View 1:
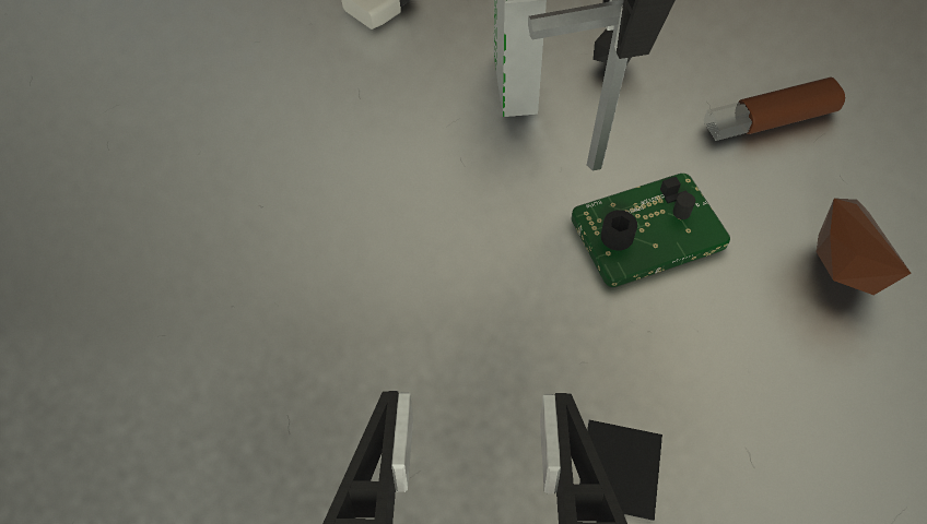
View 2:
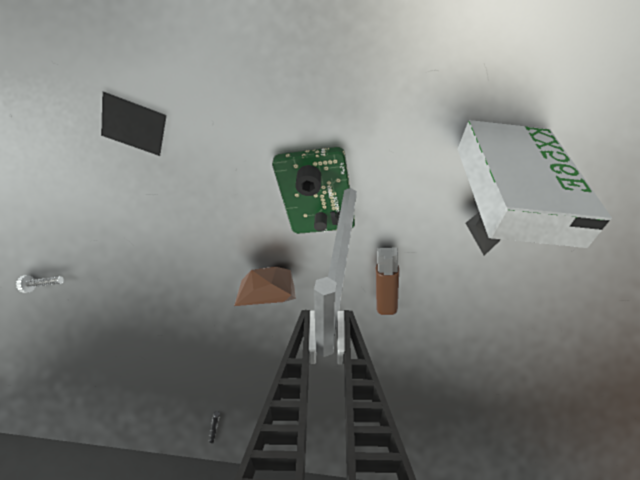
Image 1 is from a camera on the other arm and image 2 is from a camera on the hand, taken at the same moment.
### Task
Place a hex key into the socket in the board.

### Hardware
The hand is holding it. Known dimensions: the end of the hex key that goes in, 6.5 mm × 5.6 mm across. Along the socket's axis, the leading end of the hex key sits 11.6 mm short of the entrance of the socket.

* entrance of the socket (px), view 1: (620, 223)
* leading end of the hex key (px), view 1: (594, 164)
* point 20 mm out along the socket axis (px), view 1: (628, 191)
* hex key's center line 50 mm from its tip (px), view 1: (613, 77)
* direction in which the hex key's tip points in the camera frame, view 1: [0.04, 0.42, 0.91]
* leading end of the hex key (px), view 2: (350, 193)
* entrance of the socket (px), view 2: (308, 186)
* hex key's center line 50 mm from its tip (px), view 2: (336, 274)
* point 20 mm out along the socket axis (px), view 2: (305, 213)
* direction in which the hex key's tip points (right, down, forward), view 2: [0.16, -0.68, 0.72]
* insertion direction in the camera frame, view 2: [0.05, -0.71, 0.70]
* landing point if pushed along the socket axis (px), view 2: (350, 177)
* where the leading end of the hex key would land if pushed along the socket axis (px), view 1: (591, 183)

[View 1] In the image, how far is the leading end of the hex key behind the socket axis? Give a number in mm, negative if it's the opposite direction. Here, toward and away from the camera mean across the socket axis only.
+16

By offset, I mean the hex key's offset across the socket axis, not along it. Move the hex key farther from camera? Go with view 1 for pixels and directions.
No

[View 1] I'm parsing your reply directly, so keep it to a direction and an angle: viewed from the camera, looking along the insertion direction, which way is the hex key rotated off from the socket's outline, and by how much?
clockwise 9.3°

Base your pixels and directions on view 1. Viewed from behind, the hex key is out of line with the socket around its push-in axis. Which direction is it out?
Clockwise

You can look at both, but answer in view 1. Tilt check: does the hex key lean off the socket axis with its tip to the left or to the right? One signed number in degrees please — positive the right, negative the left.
-1.2

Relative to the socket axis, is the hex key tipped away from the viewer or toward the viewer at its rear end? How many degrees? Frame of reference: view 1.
toward, 6.4 degrees

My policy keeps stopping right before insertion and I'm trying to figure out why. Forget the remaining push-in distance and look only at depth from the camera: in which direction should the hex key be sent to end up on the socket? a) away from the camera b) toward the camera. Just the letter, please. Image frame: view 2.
a

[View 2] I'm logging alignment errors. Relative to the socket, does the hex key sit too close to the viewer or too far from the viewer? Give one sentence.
It sits too close to the viewer.
